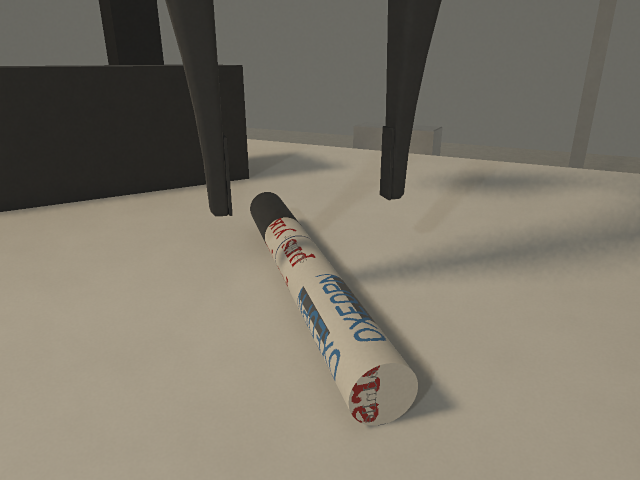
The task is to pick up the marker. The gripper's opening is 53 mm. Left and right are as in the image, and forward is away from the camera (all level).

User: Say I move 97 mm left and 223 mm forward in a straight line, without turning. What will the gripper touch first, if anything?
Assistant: The box
